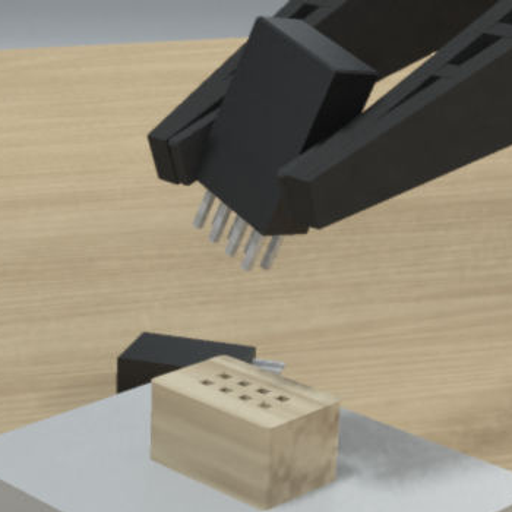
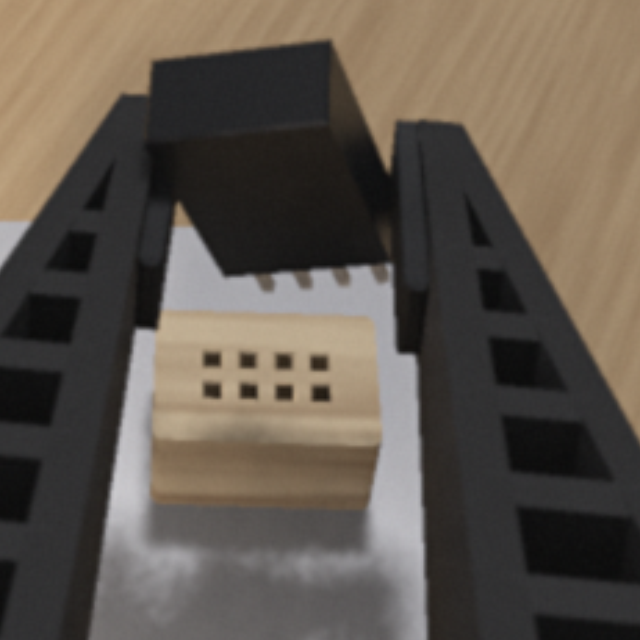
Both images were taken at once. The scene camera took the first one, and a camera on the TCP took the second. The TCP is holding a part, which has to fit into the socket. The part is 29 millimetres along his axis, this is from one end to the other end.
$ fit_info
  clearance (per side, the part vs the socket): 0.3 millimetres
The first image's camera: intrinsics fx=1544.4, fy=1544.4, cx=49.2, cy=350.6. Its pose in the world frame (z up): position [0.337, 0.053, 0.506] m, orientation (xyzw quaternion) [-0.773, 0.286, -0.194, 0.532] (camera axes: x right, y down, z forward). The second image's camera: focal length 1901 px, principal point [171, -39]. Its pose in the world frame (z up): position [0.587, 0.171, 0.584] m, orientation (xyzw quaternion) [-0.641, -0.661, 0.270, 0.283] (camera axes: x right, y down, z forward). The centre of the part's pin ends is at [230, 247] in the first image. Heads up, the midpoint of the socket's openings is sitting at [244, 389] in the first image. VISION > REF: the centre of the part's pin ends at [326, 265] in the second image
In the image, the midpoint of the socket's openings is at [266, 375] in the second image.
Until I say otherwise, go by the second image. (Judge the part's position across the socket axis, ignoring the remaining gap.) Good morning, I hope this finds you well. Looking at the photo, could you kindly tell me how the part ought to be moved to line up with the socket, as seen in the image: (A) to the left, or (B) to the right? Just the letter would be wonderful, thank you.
A
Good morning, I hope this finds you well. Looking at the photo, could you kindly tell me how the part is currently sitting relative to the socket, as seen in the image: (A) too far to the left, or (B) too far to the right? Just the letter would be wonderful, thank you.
B
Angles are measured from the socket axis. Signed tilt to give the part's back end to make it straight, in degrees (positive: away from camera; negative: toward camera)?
+11°
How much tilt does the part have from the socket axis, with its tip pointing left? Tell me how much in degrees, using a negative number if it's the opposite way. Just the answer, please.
-18
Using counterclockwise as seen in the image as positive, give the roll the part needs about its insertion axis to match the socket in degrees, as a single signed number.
4
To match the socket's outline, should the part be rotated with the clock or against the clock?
against
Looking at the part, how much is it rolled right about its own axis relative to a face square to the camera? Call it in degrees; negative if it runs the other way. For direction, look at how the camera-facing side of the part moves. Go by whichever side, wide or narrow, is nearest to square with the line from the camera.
-25
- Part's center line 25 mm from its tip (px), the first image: [304, 76]
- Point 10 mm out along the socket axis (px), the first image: [247, 319]
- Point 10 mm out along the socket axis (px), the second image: [273, 315]
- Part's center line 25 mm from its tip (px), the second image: [251, 119]
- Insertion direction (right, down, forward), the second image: [-0.03, 0.72, 0.69]
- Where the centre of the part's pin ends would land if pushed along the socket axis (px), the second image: [309, 383]
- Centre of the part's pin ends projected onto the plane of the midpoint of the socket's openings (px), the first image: [225, 379]
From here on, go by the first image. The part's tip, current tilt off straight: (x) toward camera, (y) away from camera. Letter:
y
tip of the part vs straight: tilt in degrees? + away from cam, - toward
+7°
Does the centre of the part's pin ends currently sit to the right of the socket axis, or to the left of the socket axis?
Left
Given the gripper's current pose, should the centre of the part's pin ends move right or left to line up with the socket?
Right
